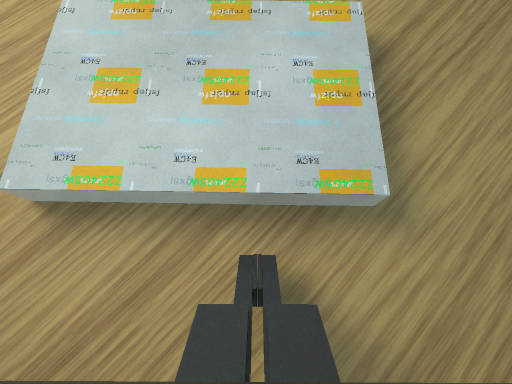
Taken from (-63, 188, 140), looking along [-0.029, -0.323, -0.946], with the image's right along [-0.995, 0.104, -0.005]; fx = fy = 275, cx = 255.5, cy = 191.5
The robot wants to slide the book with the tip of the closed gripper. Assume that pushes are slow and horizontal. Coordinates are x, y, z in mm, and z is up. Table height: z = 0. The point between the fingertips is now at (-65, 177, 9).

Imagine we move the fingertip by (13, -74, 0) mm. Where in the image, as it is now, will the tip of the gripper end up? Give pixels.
(218, 125)

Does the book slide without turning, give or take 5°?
Yes
